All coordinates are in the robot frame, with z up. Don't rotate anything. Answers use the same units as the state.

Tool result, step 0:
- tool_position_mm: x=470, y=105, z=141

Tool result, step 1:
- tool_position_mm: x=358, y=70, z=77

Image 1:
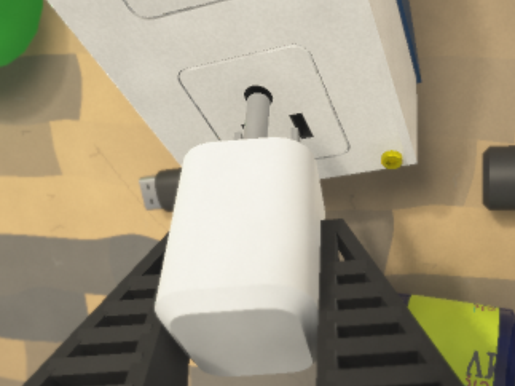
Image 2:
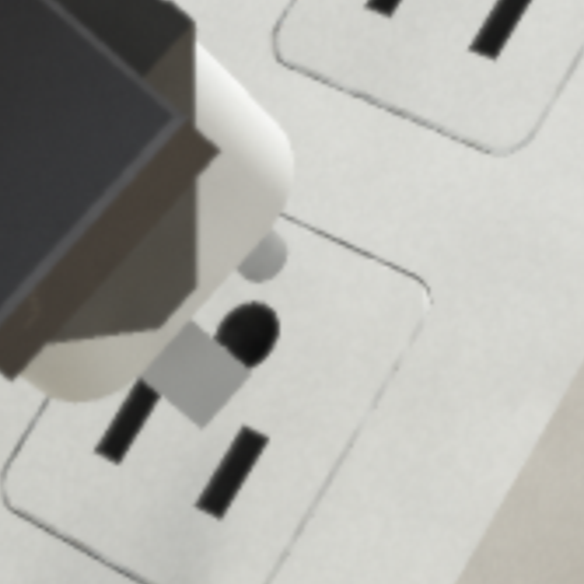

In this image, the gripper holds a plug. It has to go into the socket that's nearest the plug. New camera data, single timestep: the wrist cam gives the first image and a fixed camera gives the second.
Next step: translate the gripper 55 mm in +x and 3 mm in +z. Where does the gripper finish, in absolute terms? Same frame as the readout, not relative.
x=413, y=70, z=80
